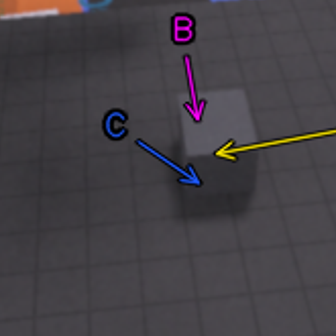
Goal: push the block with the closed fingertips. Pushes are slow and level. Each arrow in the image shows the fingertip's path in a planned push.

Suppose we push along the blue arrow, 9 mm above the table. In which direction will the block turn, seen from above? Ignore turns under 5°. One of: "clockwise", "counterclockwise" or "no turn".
counterclockwise
